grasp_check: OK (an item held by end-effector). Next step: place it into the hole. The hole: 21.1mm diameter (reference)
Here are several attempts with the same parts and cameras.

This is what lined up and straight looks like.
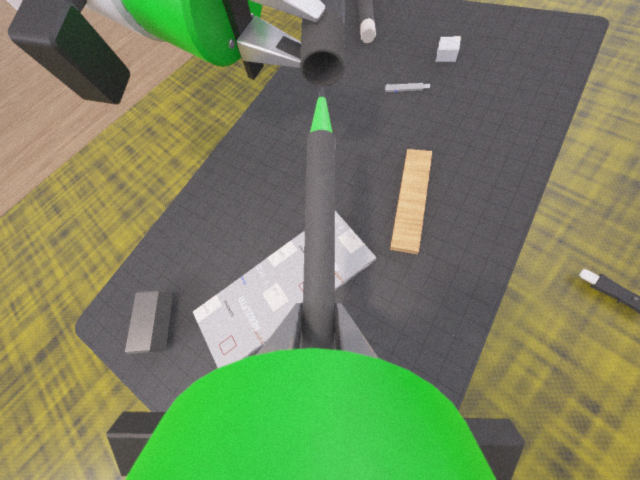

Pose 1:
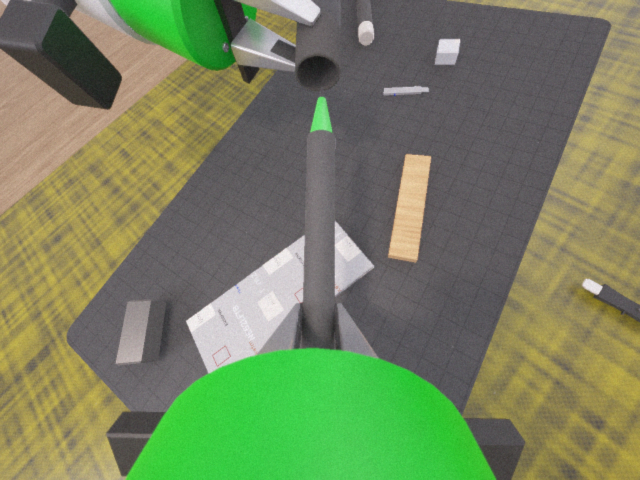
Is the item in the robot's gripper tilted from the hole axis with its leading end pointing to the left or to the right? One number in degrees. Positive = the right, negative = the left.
0.0
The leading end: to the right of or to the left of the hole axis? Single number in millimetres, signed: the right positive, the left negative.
2.4
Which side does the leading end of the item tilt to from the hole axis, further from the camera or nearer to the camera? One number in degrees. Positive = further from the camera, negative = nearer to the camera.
-0.1
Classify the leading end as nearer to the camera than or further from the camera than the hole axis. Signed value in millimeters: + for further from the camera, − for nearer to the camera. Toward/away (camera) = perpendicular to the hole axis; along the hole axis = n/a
2.6
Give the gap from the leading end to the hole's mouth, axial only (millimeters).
5.5

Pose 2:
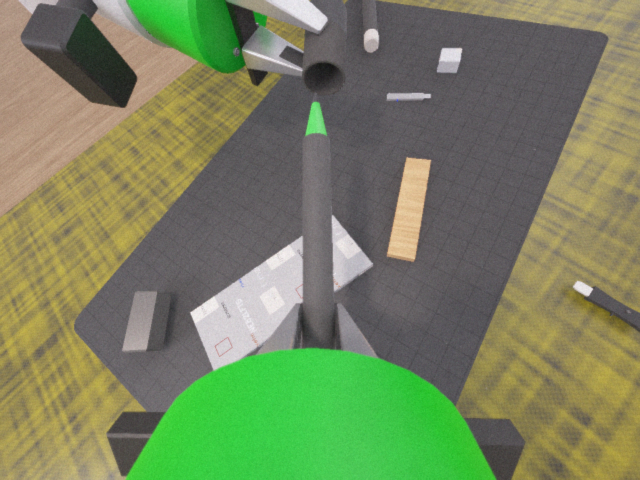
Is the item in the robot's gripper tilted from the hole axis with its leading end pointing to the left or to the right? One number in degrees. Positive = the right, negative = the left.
-3.2
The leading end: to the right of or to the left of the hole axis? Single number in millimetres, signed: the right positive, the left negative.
-3.9
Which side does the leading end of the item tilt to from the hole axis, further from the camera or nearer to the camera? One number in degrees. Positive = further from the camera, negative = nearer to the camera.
1.4
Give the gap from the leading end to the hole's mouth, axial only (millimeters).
9.0

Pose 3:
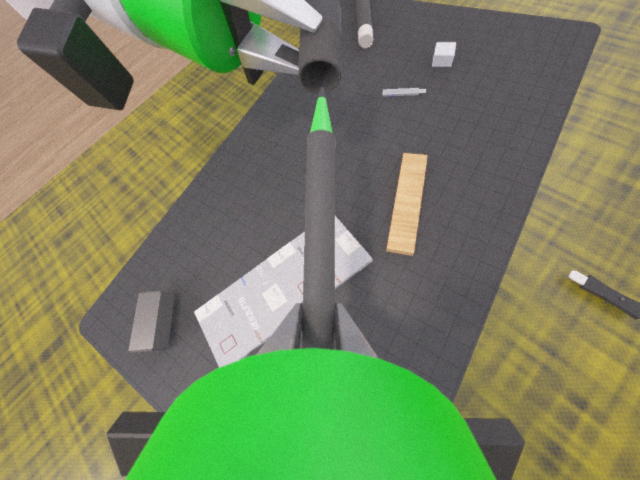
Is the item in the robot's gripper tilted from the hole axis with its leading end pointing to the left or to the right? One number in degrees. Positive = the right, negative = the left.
0.0
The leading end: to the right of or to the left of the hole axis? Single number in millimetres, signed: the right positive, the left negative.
1.3
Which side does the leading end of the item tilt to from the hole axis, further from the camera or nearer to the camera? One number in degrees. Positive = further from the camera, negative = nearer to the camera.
0.0
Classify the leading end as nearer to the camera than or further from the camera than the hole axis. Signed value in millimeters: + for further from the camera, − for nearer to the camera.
-4.9
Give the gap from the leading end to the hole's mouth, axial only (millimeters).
10.9
